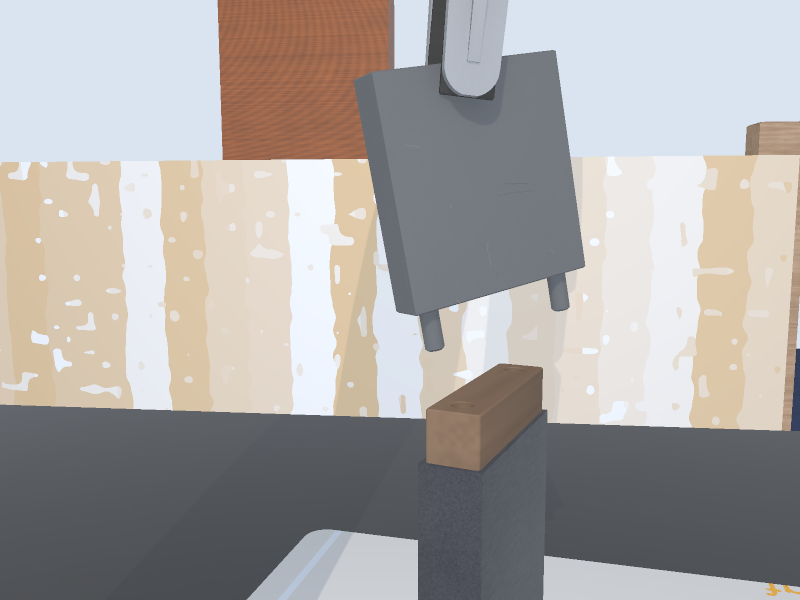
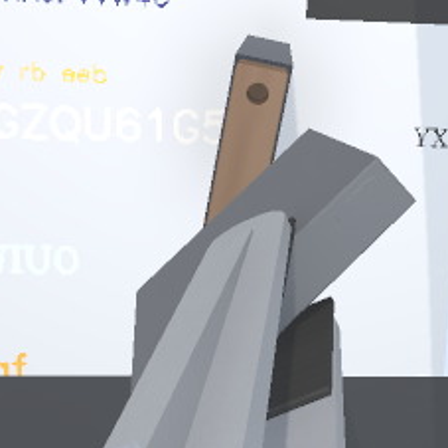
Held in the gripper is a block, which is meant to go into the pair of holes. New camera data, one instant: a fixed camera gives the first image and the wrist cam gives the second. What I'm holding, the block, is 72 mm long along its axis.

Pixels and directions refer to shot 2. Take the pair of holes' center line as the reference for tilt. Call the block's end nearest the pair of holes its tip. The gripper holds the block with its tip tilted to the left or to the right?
The tip is tilted to the left.
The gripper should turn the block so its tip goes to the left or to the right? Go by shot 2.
So the tip goes to the right.
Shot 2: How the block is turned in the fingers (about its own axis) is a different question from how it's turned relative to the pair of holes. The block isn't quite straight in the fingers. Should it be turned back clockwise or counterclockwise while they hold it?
It should be turned back clockwise, 17 degrees.
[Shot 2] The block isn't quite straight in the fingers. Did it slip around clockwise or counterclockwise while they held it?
It slipped around counterclockwise, 17 degrees.
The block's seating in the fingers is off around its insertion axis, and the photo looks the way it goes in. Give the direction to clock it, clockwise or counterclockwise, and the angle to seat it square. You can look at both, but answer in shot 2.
clockwise, 17°
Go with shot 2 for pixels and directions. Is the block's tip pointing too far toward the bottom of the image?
Yes
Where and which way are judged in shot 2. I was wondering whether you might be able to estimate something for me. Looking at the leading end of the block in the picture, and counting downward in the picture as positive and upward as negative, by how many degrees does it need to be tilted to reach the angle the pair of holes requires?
-5°
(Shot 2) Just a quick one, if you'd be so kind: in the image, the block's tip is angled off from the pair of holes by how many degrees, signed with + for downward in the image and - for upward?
+5°
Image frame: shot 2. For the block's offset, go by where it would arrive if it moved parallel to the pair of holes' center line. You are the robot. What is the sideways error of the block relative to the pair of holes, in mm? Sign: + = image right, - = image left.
-2 mm
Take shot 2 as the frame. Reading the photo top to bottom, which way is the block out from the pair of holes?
Toward the bottom
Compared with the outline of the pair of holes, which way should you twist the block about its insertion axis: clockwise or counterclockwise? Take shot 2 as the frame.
Twist it counterclockwise.
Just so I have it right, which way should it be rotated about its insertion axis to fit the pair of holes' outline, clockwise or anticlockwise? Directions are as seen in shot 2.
Anticlockwise
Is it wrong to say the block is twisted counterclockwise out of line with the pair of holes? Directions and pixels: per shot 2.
Yes
